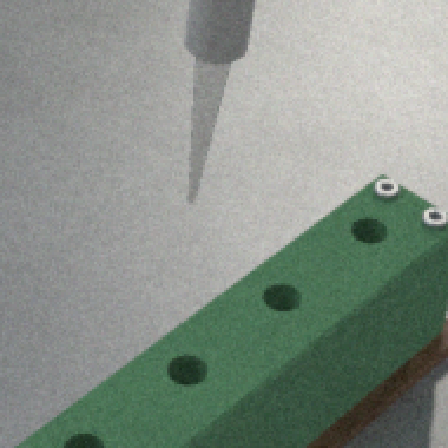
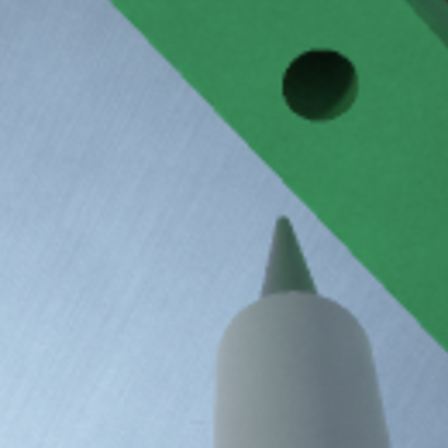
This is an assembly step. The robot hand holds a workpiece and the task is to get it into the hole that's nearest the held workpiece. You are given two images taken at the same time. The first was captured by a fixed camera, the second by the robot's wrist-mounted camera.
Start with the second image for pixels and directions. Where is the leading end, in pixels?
x=283, y=223
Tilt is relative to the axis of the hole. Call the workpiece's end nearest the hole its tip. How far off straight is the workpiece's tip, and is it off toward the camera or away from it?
5°, away from the camera
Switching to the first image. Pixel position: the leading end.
x=191, y=201
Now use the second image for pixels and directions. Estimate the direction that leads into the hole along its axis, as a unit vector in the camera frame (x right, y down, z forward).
[0.03, -0.37, 0.93]
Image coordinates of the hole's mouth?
x=320, y=85
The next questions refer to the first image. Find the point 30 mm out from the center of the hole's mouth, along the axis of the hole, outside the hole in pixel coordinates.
x=192, y=271
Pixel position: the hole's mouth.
x=187, y=370
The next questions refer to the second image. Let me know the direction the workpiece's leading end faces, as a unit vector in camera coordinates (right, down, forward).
[0.06, -0.29, 0.96]
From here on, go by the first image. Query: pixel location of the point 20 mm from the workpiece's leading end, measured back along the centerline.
x=203, y=121
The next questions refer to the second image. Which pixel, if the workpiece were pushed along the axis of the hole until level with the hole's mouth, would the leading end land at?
x=264, y=88
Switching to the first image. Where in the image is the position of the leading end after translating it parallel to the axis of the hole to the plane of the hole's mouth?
x=184, y=348
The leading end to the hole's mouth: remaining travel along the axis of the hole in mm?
43 mm
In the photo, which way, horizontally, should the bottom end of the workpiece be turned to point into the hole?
Right
